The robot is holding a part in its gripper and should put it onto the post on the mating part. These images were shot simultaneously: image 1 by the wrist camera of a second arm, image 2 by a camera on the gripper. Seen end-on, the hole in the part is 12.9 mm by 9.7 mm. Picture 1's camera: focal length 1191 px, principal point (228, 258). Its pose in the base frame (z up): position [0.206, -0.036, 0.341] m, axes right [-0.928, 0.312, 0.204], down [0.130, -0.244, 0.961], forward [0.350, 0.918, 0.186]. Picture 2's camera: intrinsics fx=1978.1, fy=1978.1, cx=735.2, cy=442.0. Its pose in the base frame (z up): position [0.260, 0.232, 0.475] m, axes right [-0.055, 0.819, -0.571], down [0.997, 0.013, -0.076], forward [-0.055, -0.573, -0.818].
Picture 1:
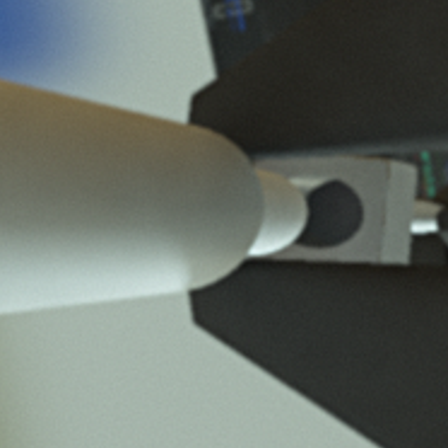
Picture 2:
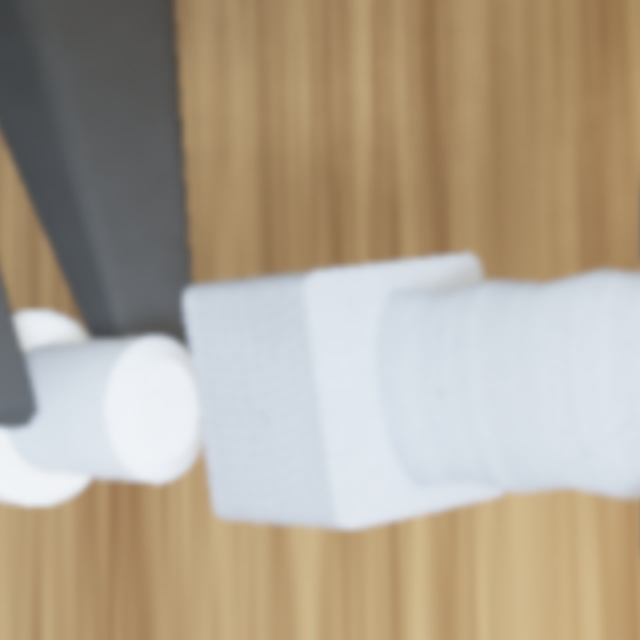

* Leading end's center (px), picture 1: (316, 211)
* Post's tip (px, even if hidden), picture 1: (258, 212)
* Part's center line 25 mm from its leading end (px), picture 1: (360, 213)
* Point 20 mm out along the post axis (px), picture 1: (305, 215)
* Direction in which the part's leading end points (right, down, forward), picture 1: [-0.34, 0.03, -0.94]
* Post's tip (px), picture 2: (168, 409)
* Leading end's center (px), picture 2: (283, 390)
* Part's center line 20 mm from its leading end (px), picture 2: (422, 388)
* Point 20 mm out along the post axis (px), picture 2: (282, 411)
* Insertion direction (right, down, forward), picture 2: [-0.67, -0.02, 0.74]
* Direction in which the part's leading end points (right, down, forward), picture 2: [-0.67, -0.01, 0.74]
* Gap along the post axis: 19.5 mm
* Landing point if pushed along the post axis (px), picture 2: (172, 391)
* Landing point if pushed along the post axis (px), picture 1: (272, 208)
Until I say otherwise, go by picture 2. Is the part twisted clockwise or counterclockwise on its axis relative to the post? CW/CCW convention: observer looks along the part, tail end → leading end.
Counterclockwise
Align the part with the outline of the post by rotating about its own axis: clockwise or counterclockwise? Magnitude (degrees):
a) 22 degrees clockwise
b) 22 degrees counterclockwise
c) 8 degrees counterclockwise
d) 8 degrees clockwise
d
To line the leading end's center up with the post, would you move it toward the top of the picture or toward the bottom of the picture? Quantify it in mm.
1.6 mm down
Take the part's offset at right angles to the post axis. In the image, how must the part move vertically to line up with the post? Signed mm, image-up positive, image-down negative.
-1.6 mm
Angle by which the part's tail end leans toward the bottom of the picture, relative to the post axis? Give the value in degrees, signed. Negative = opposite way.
0
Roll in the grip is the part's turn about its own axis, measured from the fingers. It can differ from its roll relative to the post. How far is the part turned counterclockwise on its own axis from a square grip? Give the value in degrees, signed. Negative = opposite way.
8
